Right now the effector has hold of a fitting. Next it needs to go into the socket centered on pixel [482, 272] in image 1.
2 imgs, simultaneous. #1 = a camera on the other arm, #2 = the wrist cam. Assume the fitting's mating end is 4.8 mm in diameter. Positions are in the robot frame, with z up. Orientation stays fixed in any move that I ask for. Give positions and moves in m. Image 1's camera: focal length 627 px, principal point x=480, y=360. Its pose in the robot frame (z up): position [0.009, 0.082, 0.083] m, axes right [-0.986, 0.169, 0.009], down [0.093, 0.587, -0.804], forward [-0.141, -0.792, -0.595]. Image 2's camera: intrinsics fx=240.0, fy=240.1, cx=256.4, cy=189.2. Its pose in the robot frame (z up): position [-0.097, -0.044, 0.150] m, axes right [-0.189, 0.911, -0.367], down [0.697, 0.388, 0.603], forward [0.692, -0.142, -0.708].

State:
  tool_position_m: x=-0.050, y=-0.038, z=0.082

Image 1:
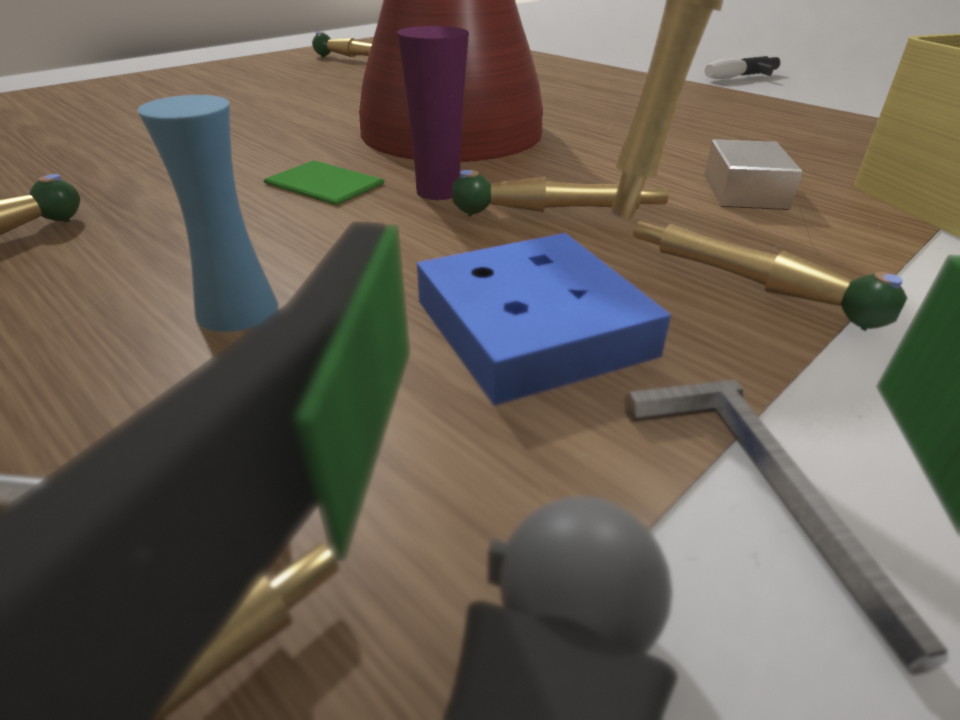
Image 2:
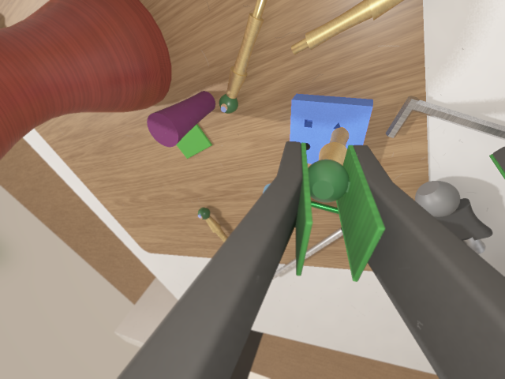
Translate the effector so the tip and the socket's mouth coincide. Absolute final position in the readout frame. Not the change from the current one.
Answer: x=-0.023, y=-0.052, z=0.063

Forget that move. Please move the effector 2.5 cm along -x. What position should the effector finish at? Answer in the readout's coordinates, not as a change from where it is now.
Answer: x=-0.075, y=-0.038, z=0.082
